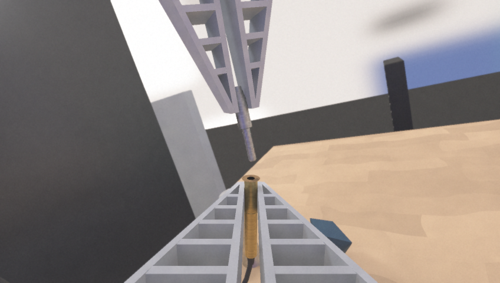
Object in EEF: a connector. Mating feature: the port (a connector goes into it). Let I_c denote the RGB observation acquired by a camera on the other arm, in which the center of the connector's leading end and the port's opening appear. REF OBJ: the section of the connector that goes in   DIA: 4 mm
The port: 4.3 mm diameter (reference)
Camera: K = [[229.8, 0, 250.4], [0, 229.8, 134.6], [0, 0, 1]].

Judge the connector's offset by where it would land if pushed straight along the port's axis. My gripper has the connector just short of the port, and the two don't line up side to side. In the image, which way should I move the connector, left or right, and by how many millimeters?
Left, 1.0 mm
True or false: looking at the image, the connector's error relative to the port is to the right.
True
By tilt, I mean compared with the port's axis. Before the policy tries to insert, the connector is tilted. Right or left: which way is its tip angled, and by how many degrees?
Right, 12.3 degrees
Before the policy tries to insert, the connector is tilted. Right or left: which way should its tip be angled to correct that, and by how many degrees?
Left, 12.3 degrees
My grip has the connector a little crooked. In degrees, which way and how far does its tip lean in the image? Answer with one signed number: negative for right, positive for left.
-12.3°
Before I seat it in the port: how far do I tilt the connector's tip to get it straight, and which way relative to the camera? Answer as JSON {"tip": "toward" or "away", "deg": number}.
{"tip": "away", "deg": 4.3}
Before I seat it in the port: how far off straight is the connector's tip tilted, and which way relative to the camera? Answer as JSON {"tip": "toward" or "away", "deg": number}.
{"tip": "toward", "deg": 4.3}
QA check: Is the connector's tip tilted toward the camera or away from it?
The tip is tilted 4.3° toward the camera.
